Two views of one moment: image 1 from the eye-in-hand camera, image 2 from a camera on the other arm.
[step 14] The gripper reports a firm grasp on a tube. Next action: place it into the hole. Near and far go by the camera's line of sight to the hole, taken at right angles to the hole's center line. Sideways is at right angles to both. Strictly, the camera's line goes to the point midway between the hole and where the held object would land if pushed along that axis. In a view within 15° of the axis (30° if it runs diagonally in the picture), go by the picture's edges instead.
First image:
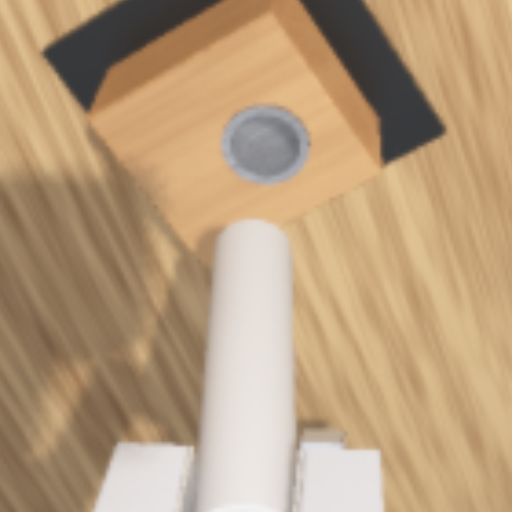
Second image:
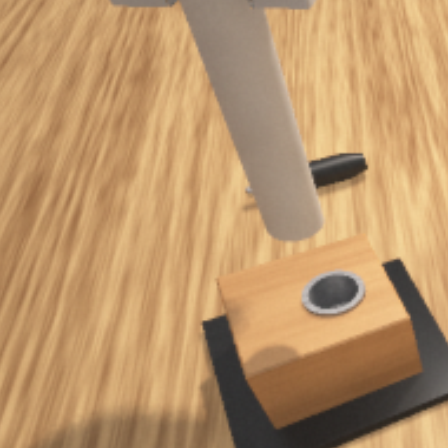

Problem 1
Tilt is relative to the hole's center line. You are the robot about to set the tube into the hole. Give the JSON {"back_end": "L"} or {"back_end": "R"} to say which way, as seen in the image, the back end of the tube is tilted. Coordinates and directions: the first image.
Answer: {"back_end": "R"}
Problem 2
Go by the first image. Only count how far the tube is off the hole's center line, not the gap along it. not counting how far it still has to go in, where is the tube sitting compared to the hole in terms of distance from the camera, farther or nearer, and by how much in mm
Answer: farther, 5 mm
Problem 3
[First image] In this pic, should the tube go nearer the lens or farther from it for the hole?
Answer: Nearer
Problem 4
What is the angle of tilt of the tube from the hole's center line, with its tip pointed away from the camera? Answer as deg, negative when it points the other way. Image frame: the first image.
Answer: -0.5
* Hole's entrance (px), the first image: (265, 146)
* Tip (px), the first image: (252, 251)
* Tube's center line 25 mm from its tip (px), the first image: (249, 352)
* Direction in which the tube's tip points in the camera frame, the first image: [-0.07, -0.40, 0.92]
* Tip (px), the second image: (295, 223)
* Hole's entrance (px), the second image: (333, 291)
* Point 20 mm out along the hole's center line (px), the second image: (312, 233)
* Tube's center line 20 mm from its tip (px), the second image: (270, 147)
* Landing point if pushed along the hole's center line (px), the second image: (326, 304)
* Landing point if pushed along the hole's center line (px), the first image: (263, 168)
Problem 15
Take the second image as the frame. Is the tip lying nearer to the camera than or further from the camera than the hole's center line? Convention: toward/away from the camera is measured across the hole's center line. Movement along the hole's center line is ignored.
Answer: Nearer
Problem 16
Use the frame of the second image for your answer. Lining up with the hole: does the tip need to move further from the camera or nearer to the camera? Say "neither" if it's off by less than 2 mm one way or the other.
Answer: Further
